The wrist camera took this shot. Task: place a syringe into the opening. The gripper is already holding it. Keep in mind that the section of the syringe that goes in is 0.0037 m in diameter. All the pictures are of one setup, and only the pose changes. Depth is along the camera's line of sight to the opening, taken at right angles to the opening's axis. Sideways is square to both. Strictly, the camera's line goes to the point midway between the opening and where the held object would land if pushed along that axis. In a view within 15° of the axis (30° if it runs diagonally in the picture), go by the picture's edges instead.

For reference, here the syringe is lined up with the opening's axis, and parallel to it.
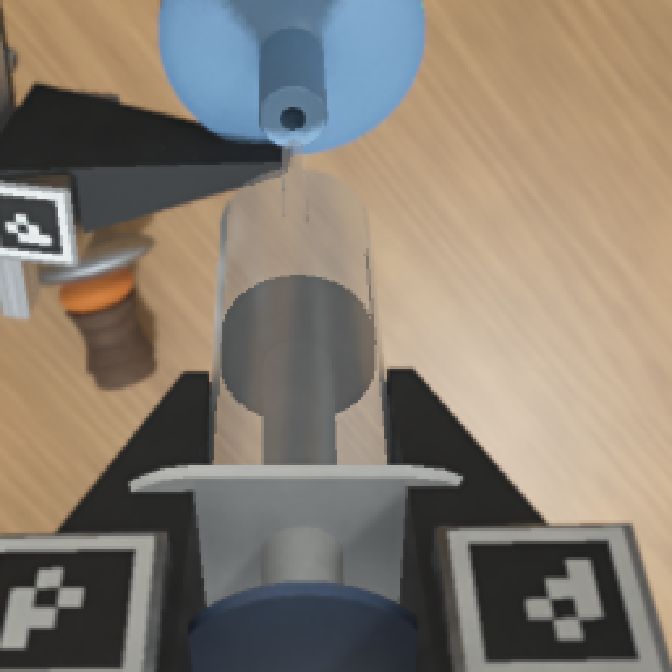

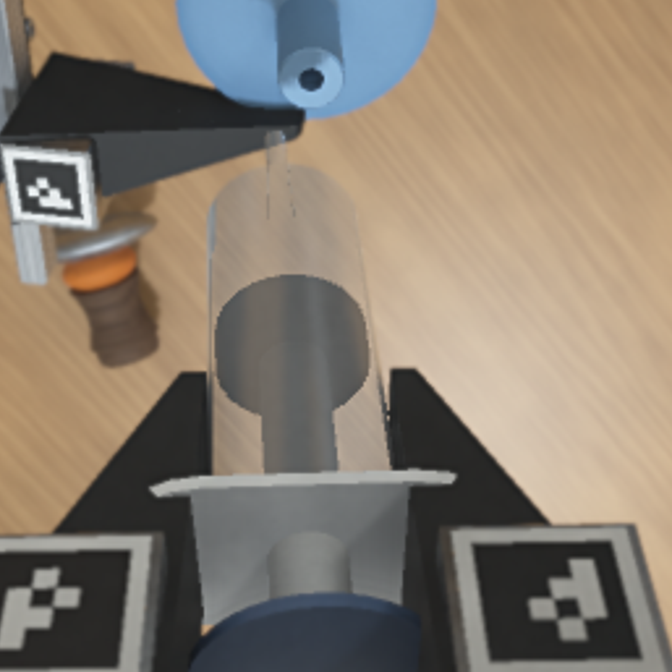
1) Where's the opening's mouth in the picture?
(311, 80)

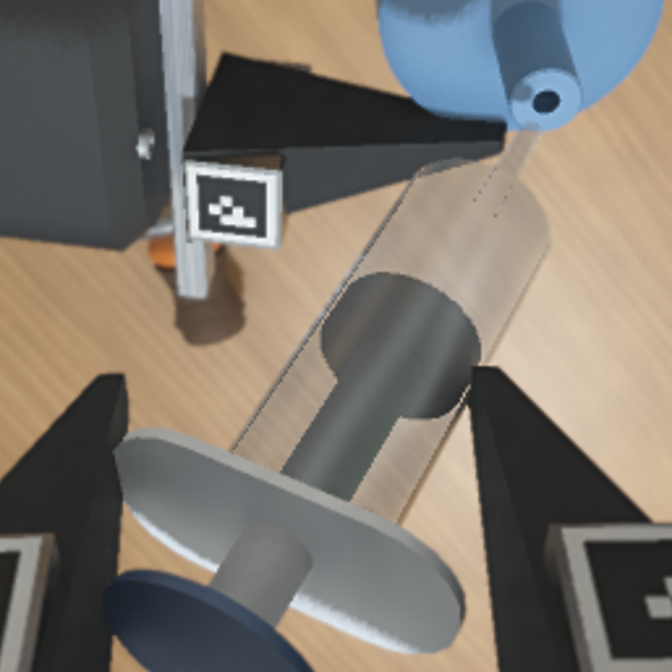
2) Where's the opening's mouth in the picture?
(546, 102)

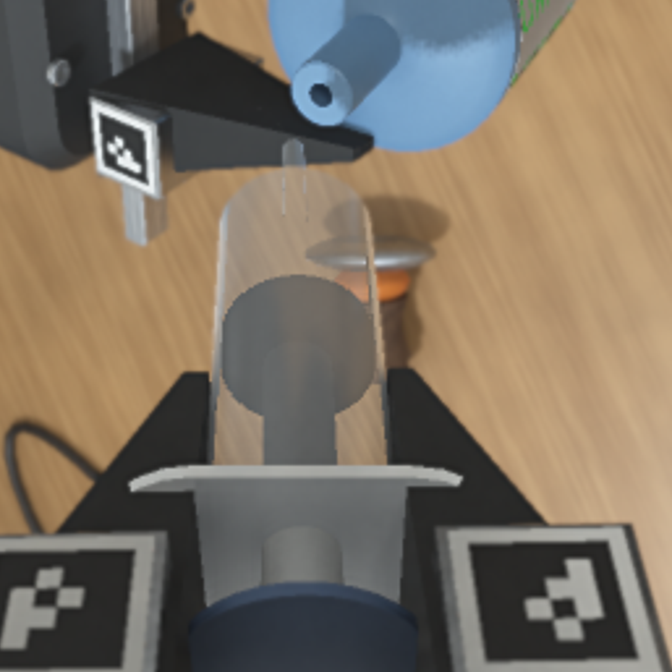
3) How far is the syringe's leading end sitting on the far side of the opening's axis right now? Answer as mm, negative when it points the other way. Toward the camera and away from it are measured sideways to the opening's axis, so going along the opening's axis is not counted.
1
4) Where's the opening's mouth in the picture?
(320, 95)

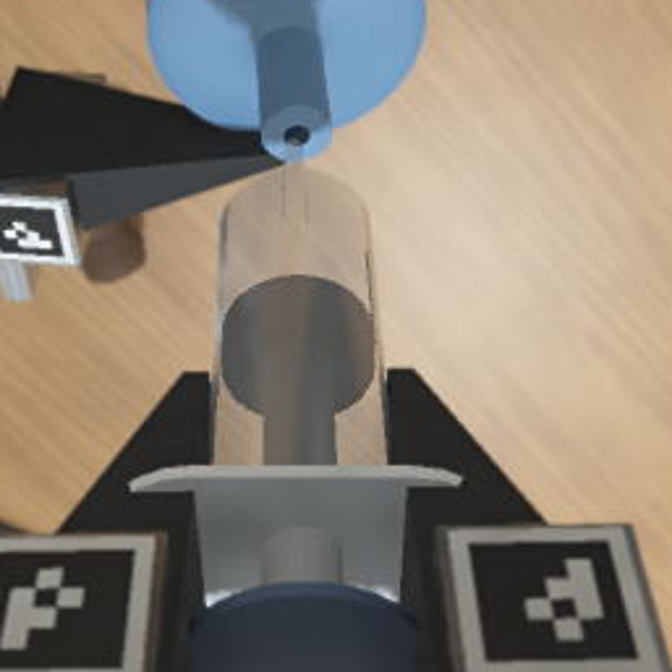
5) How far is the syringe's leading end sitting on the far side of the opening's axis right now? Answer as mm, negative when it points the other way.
1
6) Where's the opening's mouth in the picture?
(297, 136)

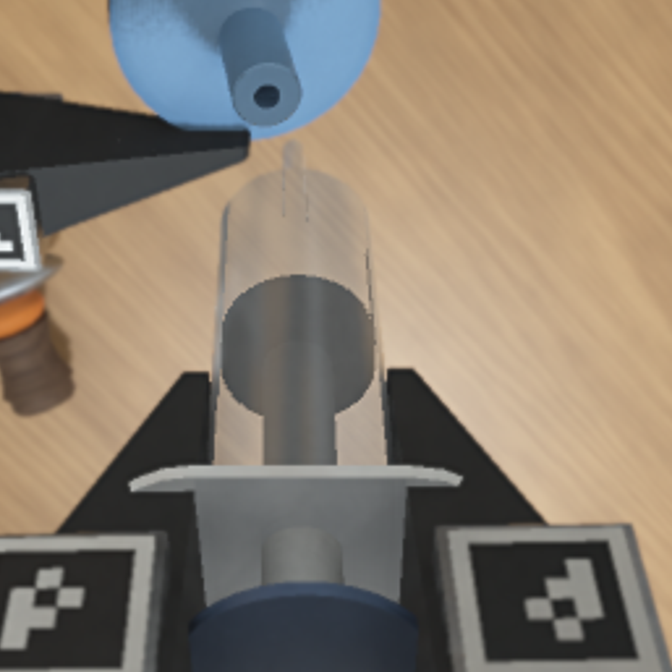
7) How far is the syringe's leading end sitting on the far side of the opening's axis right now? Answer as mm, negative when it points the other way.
5
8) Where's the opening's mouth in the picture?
(267, 96)

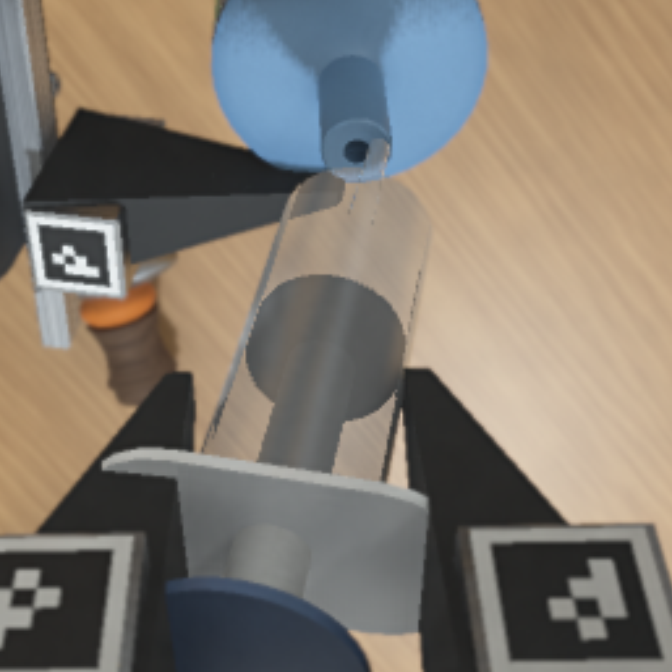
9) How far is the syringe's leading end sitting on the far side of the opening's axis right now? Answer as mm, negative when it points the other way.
-1
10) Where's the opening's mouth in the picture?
(356, 151)

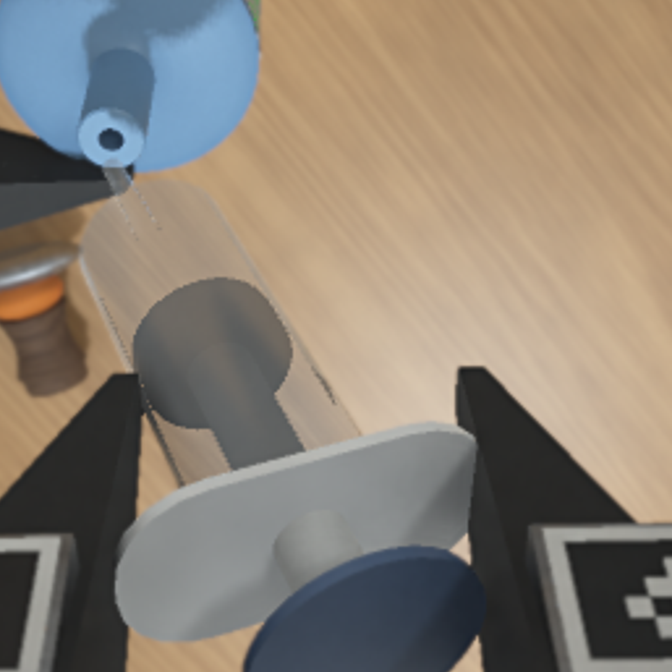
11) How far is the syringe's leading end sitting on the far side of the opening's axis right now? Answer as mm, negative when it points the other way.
-3
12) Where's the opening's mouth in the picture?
(111, 139)
